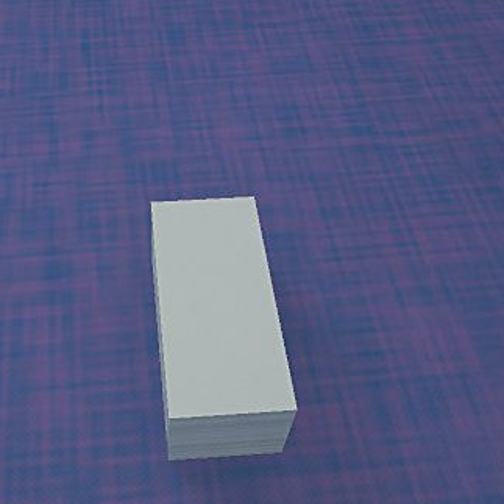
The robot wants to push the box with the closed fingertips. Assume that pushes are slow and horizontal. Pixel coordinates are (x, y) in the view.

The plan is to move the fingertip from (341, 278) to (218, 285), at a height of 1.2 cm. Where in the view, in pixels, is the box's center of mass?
(213, 321)

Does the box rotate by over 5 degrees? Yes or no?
Yes
